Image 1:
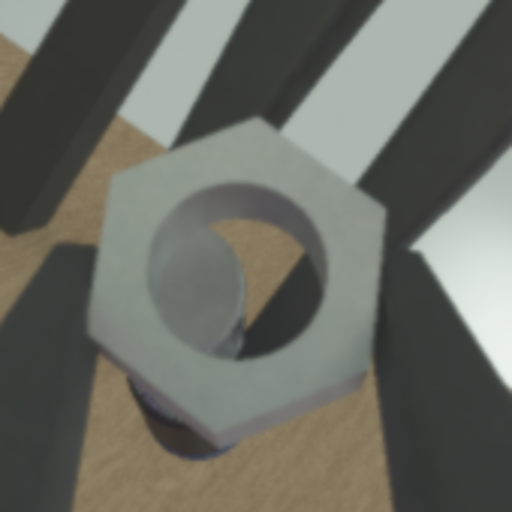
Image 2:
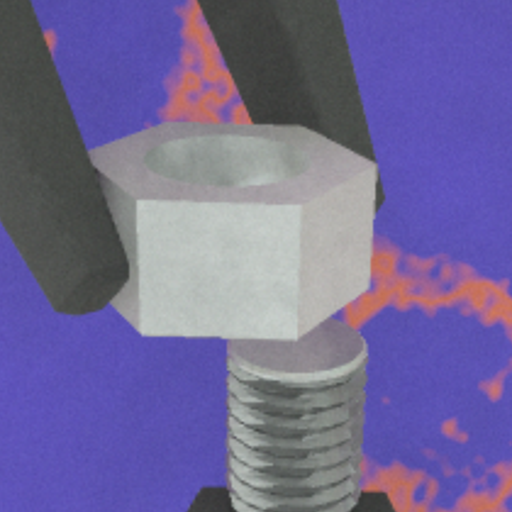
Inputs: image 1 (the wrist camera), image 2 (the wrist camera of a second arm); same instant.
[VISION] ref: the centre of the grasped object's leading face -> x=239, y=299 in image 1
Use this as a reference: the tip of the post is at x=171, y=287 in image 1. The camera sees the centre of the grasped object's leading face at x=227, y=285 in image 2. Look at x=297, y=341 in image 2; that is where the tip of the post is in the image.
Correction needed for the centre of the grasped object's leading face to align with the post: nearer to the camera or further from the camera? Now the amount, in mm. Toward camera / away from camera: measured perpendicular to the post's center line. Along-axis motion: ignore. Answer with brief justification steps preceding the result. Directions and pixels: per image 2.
Image 2: leading end at x=227, y=285, post at x=297, y=341
Image 1: leading end at x=239, y=299, post at x=171, y=287
Let g be the gap along the axis, d the offset away from image 2's camera, and s the offset to the right in image 2
s ≈ -9.4 mm
In image 2 it looks 7.1 mm out along the axis: 0.89 g + 0.45 d + 0.01 s = 7.1
In image 1 it looks -3.3 mm out along the axis: 0.22 g - 0.64 d + 0.73 s = -3.3
Solving: g = 9.3 mm, d = -2.4 mm
Final answer: further, 2.4 mm
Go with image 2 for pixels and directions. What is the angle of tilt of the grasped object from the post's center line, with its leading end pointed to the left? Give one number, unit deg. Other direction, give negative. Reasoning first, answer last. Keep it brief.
Leading end at x=227, y=285
10 mm back along its center line: x=227, y=212
If it were straight, that would be at x=227, y=213
The difference has a component of 0.4 px to the right
At about 7.91 px/mm, that's 0.4 / 7.91 = 0.1 mm
Its tail end leans asin(0.1 / 10) = 1° that way, so its leading end points to the left
Final answer: 1
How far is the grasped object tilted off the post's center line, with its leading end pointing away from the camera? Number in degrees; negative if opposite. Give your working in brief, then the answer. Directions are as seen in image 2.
Leading end at x=227, y=285
10 mm back along its center line: x=227, y=212
If it were straight, that would be at x=227, y=213
The difference has a component of 0.4 px further from the camera
At about 2.83 px/mm, that's 0.4 / 2.83 = 0.1 mm
Its tail end leans asin(0.1 / 10) = 1° that way, so its leading end points nearer to the camera
Final answer: -1
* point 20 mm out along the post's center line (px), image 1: x=163, y=250
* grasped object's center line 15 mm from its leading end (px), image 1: x=237, y=273
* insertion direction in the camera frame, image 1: [0.03, 0.34, 0.94]
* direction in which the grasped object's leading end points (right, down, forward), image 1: [0.04, 0.33, 0.94]
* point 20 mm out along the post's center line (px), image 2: x=301, y=202
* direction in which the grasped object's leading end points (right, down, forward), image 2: [-0.03, 0.88, 0.47]
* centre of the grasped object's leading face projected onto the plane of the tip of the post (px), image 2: x=228, y=348
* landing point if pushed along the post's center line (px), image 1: x=239, y=314
